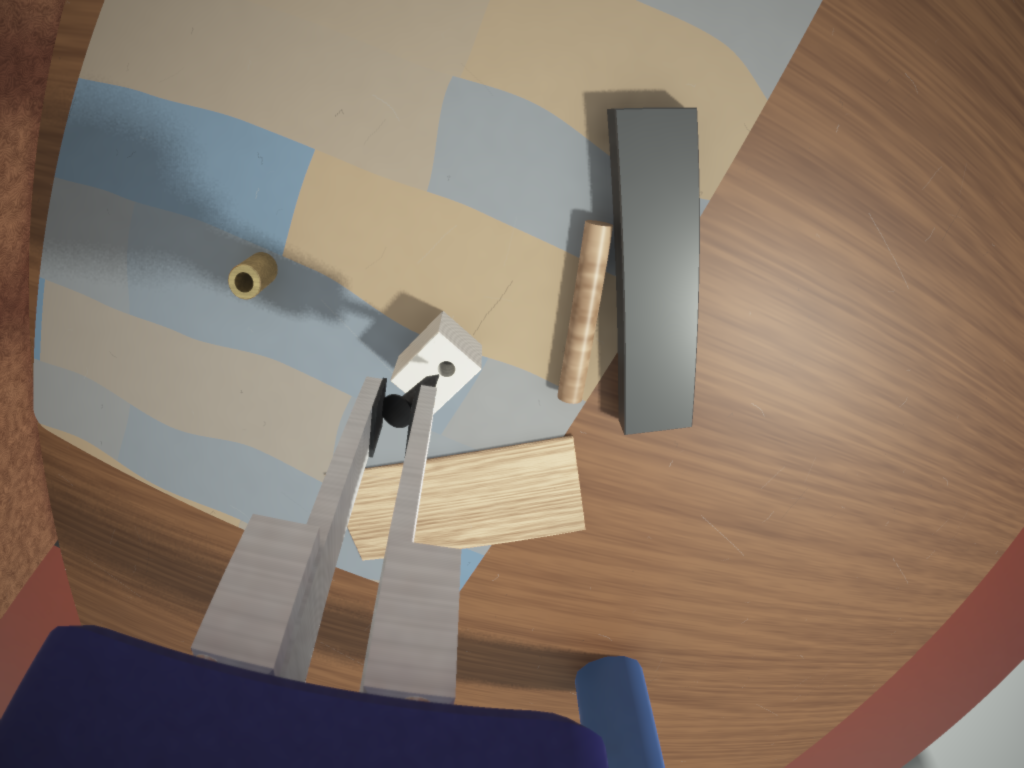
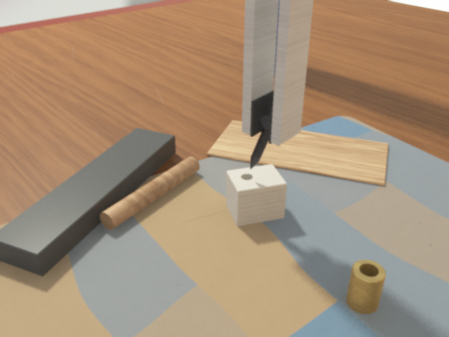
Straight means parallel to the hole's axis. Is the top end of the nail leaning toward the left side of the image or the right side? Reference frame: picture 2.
Right side
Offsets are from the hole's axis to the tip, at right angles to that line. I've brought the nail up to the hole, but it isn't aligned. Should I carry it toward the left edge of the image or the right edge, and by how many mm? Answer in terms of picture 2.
The left edge, 2 mm
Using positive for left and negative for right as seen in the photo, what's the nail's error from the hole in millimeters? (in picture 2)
-2 mm
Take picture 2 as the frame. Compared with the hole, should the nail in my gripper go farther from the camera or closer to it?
It should go farther from the camera.
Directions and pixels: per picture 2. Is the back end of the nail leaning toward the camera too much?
Yes
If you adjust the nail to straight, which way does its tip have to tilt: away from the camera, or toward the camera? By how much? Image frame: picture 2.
Toward the camera, 12.6 degrees
